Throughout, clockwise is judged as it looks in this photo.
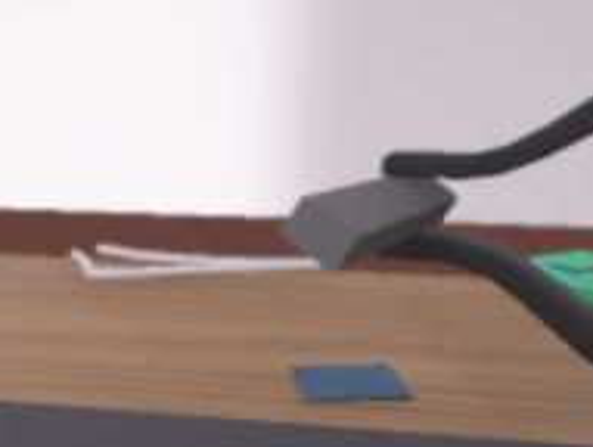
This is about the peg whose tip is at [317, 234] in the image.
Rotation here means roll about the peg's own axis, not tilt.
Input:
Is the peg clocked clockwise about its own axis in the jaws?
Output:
Yes
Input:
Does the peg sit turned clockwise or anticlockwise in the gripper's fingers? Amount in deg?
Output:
31° clockwise
